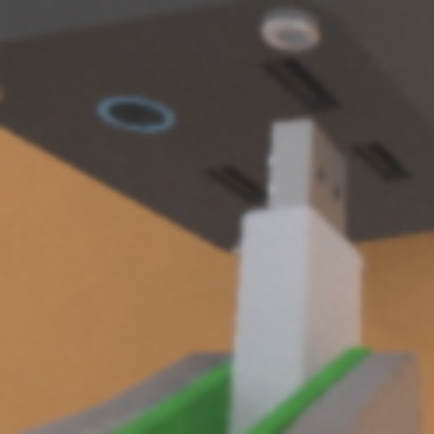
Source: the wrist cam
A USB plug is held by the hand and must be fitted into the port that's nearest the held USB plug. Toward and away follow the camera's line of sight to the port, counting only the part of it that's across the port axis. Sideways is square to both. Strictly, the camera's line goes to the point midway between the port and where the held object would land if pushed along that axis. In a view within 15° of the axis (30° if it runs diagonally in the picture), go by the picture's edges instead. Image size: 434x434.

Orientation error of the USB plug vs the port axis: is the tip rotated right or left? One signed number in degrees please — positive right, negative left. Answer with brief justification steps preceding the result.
Tip at (311, 142)
20 mm back along its center line: (304, 301)
If it were straight, that would be at (300, 299)
The difference has a component of 4.1 px right
At about 9.58 px/mm, that's 4.1 / 9.58 = 0.4 mm
Its rear end leans asin(0.4 / 20) = 1° that way, so its tip points left
So: -1
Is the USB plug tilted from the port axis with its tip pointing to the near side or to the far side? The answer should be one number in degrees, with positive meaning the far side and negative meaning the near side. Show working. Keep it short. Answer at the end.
Tip at (311, 142)
20 mm back along its center line: (304, 301)
If it were straight, that would be at (300, 299)
The difference has a component of 2.0 px to the far side
At about 2.81 px/mm, that's 2.0 / 2.81 = 0.7 mm
Its rear end leans asin(0.7 / 20) = 2° that way, so its tip points to the near side
So: -2
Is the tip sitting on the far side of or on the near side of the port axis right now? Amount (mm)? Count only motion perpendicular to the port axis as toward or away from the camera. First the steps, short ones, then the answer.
Tip at (311, 142), port at (303, 86)
Gap along the axis ≈ 7.5 mm
Pushed straight in, it lands at (315, 88)
Its miss has a component of 0.9 px to the far side
Scale that way ≈ 4.14 px/mm
Offset = 0.9 / 4.14 = 0.2 mm
So: 0.2 mm to the far side
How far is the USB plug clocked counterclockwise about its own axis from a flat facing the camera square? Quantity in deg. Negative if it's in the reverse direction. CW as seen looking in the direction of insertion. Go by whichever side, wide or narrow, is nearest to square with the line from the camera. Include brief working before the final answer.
Across its tip, its midline runs from (292, 143) to (330, 140)
Square to the camera, that would run from (291, 140) to (331, 143)
So it's rolled about 21° counterclockwise
So: +21
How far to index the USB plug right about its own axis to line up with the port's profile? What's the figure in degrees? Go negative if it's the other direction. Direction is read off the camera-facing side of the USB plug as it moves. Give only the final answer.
-8
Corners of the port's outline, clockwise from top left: (257, 63), (294, 57), (345, 107), (310, 113)
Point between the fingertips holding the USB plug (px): (313, 394)
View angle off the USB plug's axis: 64°
